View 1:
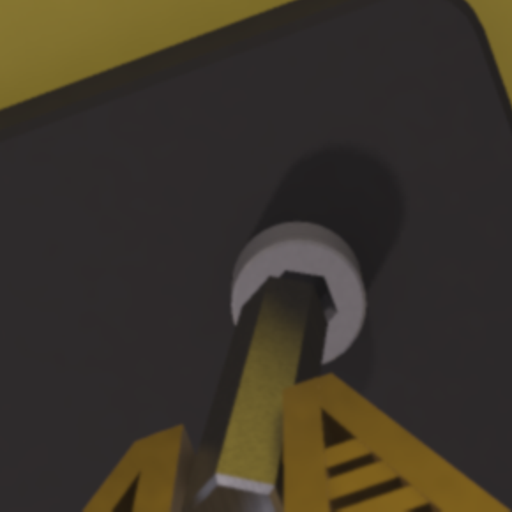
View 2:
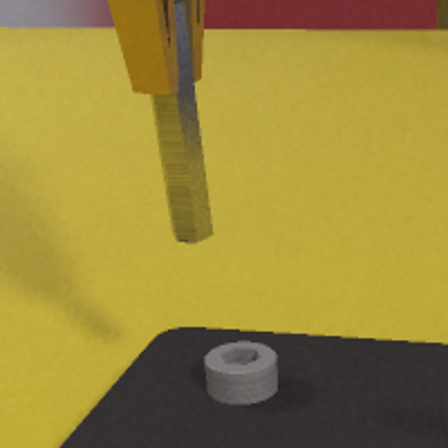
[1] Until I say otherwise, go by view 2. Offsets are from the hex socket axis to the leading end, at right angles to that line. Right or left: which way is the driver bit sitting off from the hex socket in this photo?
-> left

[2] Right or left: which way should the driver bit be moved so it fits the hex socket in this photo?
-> right

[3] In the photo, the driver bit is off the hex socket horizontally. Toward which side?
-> The left side

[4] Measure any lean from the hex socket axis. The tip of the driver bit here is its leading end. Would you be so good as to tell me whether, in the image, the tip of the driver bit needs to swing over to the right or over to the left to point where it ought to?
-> It needs to swing 2° over to the left.

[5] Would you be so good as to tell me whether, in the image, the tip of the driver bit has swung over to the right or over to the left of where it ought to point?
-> It has swung 2° over to the right.

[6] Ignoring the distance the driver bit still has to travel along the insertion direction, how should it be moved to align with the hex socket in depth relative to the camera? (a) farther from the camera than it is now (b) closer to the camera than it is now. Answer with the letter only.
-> b

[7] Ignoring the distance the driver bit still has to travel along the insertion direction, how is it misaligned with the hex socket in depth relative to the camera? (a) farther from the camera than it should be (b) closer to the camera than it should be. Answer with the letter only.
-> a

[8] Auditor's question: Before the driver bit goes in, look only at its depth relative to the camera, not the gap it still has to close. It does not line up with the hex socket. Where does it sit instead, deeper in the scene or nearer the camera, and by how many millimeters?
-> Deeper in the scene, 3.5 mm

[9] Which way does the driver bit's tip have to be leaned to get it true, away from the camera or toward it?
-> Toward
